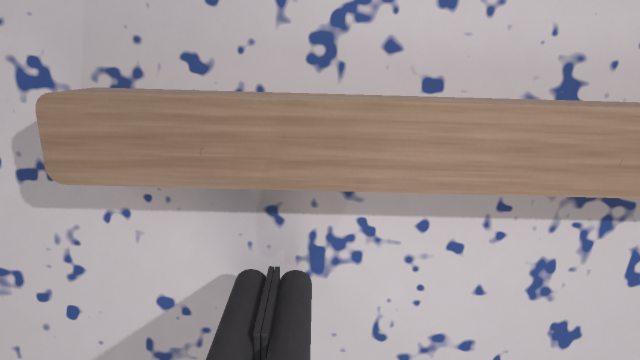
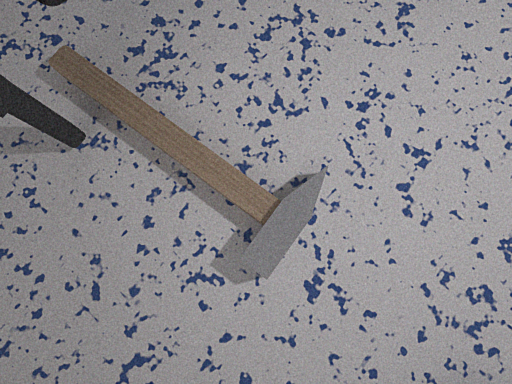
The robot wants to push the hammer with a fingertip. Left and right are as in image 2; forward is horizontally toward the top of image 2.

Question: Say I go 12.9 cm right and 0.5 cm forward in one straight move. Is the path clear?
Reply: No
